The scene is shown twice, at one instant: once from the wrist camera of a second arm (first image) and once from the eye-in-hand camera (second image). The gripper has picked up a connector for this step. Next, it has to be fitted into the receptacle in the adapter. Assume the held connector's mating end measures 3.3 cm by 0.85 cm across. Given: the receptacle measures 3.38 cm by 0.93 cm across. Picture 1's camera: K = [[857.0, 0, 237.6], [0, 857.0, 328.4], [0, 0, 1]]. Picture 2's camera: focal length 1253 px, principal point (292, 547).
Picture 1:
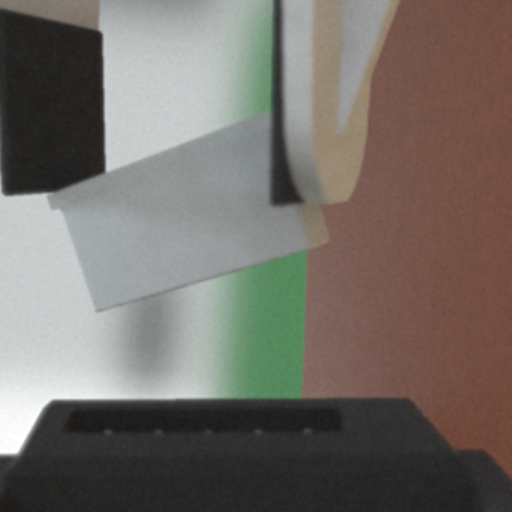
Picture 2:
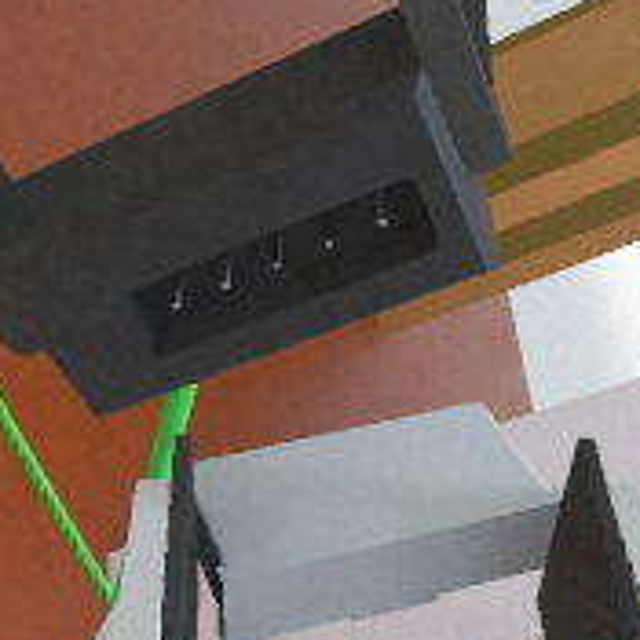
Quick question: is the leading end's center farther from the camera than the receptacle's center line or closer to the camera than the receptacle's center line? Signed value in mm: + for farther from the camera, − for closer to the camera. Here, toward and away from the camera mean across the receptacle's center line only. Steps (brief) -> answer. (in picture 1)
Picture 1: leading end at (208, 278), receptacle at (208, 420)
Picture 2: leading end at (333, 462), receptacle at (276, 273)
Let g be the gap along the axis, d the offset away from picture 1's camera, and s the offset to the right in picture 1
s ≈ 0.0 mm
In picture 1 it looks 18.7 mm out along the axis: 0.95 g + 0.31 d = 18.7
In picture 2 it looks 19.1 mm out along the axis: 0.57 g + 0.75 d + 0.33 s = 19.1
Solving: g = 15.1 mm, d = 14.0 mm
Final answer: 14.0
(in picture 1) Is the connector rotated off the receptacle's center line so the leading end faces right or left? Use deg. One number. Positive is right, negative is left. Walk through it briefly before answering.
Leading end at (208, 278)
10 mm back along its center line: (185, 205)
If it were straight, that would be at (208, 202)
The difference has a component of 23.7 px left
At about 7.66 px/mm, that's 23.7 / 7.66 = 3.1 mm
Its tail end leans asin(3.1 / 10) = 18° that way, so its leading end points right
Final answer: 18
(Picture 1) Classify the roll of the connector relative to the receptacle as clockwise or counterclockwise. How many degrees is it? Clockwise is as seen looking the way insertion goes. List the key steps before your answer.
Across its leading end, its midline runs from (108, 307) to (322, 244)
Matched to the receptacle, that would run from (90, 316) to (327, 240)
So it's rolled about 26° clockwise
Final answer: clockwise, 26°
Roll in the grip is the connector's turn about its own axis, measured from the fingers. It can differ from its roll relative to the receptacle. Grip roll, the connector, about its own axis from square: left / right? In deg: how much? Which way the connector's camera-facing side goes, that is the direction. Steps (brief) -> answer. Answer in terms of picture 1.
Across its leading end, its midline runs from (108, 307) to (322, 244)
Square in the fingers, that would run from (109, 307) to (321, 244)
So it's rolled about 0°
Final answer: 0°
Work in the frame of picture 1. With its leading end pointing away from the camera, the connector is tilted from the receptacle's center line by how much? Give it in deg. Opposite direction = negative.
-6
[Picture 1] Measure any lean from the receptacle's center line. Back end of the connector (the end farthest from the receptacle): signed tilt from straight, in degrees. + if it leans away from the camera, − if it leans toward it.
6°
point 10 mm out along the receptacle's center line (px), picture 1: (208, 338)
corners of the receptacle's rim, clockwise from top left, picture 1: (72, 409), (341, 407), (354, 431), (60, 433)
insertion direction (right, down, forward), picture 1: [-0.01, 0.98, 0.21]
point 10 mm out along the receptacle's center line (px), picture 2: (276, 332)
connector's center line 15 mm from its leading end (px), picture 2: (390, 559)
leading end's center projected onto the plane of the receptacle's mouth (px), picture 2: (328, 370)
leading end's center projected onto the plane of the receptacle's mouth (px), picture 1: (208, 387)
